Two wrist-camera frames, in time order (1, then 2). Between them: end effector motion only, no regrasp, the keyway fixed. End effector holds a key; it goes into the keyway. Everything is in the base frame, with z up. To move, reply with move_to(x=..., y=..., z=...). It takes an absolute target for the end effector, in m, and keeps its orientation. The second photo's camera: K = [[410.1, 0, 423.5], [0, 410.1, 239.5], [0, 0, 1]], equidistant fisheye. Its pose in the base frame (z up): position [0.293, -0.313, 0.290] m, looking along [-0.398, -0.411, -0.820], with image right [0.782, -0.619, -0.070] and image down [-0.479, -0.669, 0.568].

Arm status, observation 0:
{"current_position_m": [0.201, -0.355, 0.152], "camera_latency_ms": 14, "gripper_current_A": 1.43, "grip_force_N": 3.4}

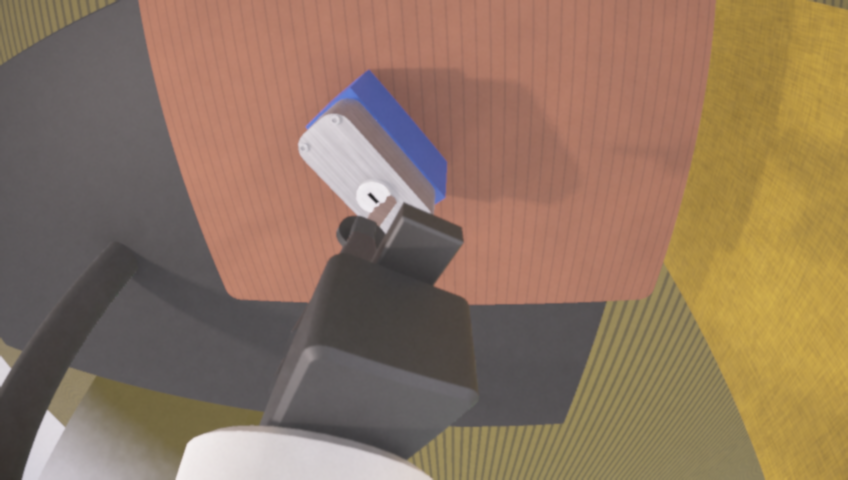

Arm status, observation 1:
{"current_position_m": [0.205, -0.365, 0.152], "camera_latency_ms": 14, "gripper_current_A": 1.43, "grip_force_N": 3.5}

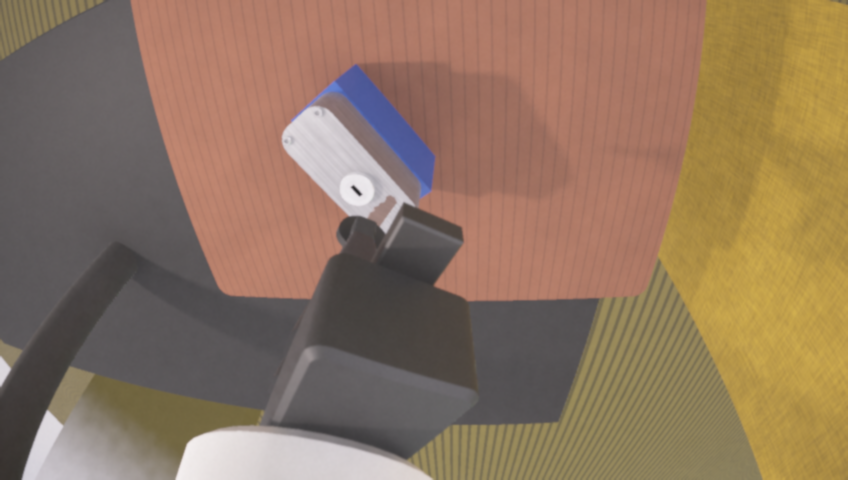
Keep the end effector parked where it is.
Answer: move_to(x=0.205, y=-0.365, z=0.152)
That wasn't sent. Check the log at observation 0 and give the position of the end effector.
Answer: [0.201, -0.355, 0.152]
